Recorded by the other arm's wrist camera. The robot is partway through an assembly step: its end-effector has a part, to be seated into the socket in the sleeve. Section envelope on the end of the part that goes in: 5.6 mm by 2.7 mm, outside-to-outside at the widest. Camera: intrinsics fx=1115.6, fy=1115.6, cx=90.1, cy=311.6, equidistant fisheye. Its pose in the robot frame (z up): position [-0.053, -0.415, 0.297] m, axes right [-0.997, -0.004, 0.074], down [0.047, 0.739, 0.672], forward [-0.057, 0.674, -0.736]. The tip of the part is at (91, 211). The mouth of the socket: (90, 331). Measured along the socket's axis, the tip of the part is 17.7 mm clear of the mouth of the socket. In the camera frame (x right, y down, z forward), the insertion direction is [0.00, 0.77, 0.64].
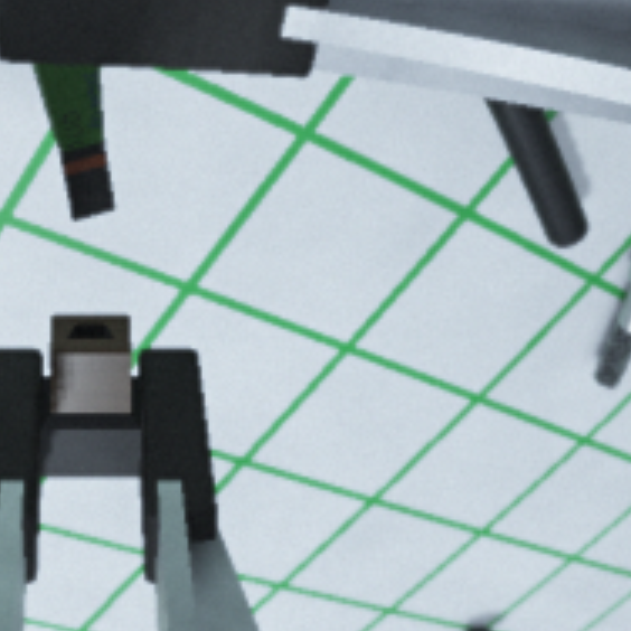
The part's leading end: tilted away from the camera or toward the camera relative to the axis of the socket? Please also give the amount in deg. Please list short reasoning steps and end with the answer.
If it were straight, the part would be seen about 56° from end-on
It's seen about 59° from end-on
Its rear end leans 59 - 56 = 3° away from the camera, so its leading end points toward the camera
Final answer: Toward, 3°

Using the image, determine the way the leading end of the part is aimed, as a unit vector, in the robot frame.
[-0.15, 0.98, 0.11]

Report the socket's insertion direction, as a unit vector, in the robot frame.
[0.00, 1.00, 0.05]

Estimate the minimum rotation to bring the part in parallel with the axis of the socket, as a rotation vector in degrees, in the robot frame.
[-3, 0, -8]

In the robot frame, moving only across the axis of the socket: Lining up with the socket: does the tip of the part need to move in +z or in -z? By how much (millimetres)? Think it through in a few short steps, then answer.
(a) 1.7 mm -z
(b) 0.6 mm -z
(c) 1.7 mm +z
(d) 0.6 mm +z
Move right ≈ -0.1 mm, along [-1.00, 0.00, 0.08]
Move away from the camera ≈ -1.7 mm, along [-0.08, 0.05, -1.00]
z: -0.1 × 0.08 + -1.7 × -1.0 = 1.7 mm
Final answer: c

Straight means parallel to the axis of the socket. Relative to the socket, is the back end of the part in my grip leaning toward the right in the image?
No

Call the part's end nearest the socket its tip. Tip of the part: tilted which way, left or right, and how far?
9° to the right
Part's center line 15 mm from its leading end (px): (71, 100)
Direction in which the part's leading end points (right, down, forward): [0.15, 0.79, 0.59]
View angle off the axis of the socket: 49°
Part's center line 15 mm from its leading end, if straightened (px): (91, 102)
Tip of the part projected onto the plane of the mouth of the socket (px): (91, 323)
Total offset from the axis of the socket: 1.7 mm
